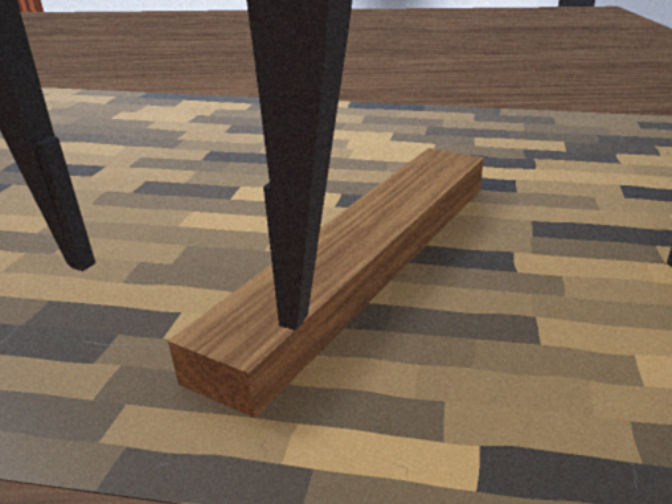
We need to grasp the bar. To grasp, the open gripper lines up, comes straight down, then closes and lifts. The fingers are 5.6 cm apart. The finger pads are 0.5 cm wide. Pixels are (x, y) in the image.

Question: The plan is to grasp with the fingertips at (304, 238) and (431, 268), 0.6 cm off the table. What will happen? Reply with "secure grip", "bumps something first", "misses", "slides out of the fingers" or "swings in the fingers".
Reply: secure grip
